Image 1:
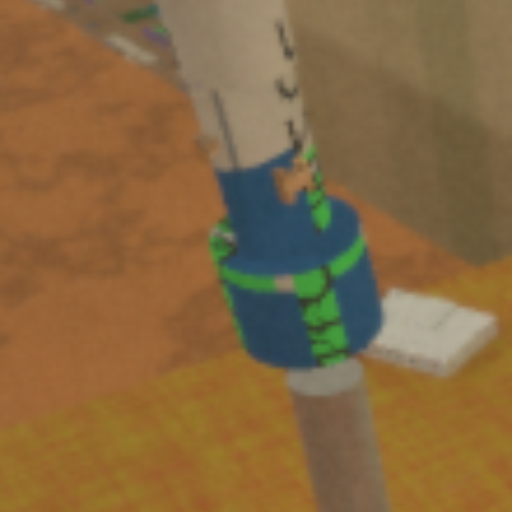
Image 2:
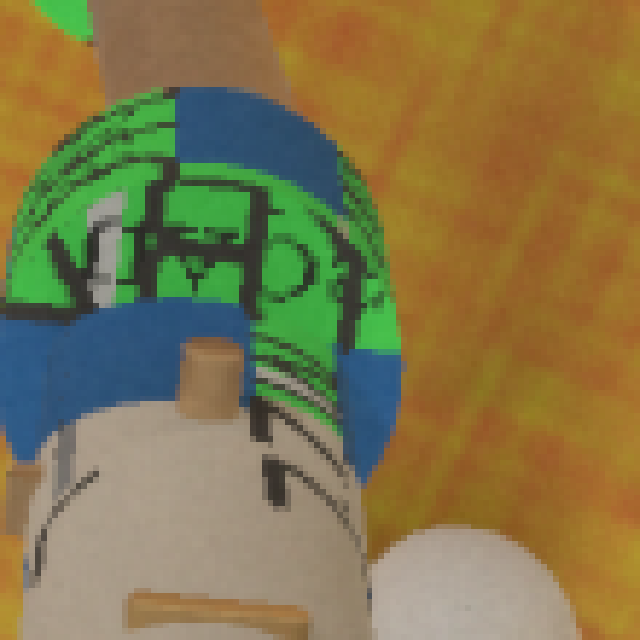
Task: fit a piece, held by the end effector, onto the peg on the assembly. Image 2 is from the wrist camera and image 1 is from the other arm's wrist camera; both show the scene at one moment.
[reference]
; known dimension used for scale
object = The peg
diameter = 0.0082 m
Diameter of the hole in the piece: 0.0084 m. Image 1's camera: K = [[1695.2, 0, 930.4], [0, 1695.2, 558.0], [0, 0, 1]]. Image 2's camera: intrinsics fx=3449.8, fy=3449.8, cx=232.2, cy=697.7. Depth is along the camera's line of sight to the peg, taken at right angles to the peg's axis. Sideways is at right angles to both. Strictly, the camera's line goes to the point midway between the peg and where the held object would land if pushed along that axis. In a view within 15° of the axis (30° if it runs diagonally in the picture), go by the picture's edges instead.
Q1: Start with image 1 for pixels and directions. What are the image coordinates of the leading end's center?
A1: (312, 327)

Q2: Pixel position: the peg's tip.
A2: (324, 374)

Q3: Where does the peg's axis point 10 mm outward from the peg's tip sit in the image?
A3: (307, 296)

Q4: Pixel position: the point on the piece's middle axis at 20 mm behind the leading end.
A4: (266, 164)

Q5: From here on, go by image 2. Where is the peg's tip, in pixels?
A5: (219, 183)

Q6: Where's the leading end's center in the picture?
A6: (197, 269)

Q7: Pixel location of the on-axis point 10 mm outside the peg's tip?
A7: (239, 257)

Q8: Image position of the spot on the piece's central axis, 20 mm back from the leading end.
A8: (197, 458)

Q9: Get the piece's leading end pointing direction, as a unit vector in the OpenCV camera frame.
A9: [-0.01, -0.43, 0.90]

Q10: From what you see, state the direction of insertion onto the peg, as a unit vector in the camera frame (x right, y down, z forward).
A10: [-0.08, -0.42, 0.90]

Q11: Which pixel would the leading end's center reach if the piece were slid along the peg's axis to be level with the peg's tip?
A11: (184, 213)

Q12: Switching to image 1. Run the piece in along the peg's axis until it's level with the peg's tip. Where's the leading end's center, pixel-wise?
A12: (325, 384)

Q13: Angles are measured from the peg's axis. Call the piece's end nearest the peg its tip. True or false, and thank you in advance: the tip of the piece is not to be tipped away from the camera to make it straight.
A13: True

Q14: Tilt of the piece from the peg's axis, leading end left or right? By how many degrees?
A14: 2.6 degrees right

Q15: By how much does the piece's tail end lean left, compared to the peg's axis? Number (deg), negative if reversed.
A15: 2.6

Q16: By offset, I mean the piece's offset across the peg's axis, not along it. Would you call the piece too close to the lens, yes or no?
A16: Yes
